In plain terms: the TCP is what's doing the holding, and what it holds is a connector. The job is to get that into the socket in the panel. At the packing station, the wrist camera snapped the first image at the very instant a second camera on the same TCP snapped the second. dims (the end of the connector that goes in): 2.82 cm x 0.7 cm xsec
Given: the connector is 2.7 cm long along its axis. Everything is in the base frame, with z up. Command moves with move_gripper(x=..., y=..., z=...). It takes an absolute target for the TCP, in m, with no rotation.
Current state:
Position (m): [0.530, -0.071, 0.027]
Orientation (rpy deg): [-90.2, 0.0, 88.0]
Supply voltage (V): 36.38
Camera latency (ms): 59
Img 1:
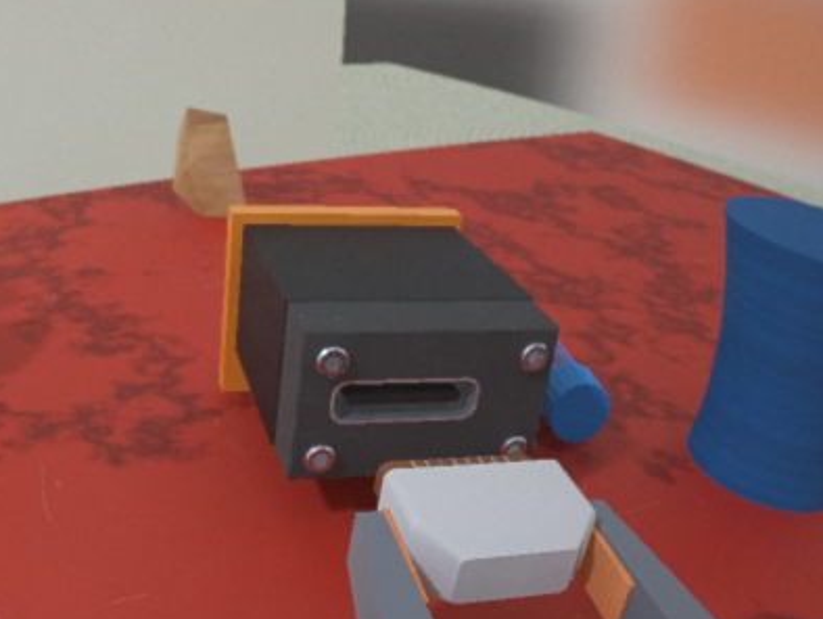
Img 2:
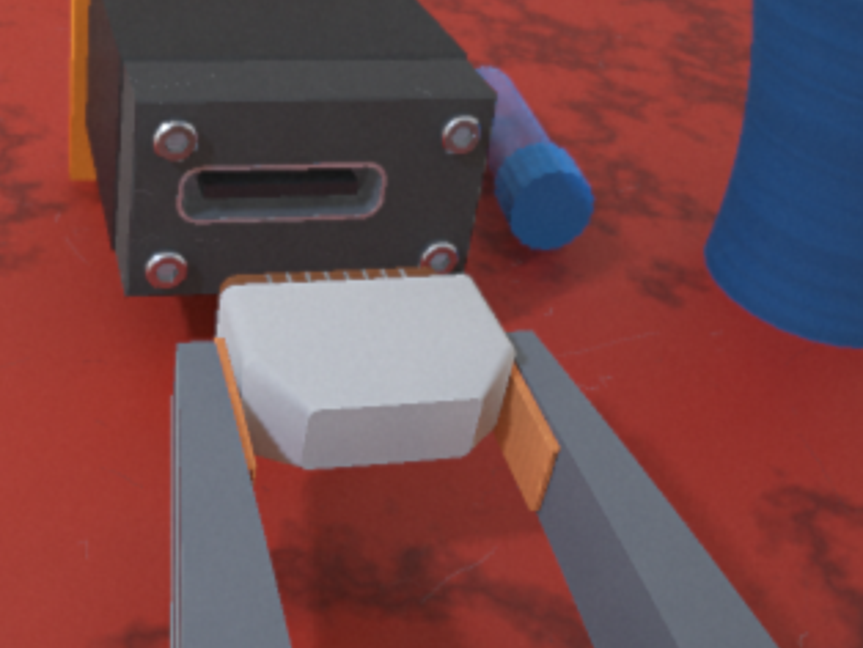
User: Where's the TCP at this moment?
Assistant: [0.530, -0.071, 0.027]
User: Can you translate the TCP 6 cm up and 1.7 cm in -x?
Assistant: move_gripper(x=0.513, y=-0.071, z=0.087)
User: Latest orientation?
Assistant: [-90.2, 0.0, 88.0]
